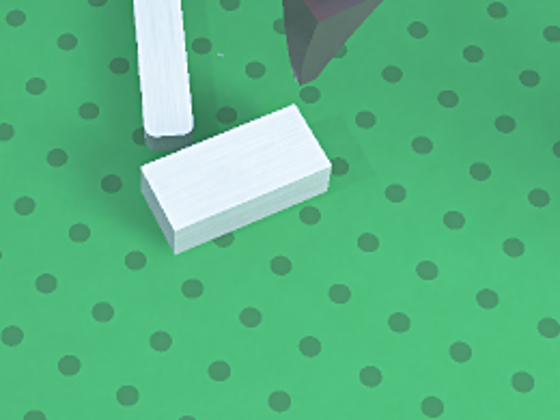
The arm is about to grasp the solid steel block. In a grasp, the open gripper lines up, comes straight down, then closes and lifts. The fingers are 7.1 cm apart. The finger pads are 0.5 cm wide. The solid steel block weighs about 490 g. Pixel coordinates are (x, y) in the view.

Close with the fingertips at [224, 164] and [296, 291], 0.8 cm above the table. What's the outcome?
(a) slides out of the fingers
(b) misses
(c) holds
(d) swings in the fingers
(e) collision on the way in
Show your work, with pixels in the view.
Way in: a finger hits the solid steel block at [230, 146].
Answer: e
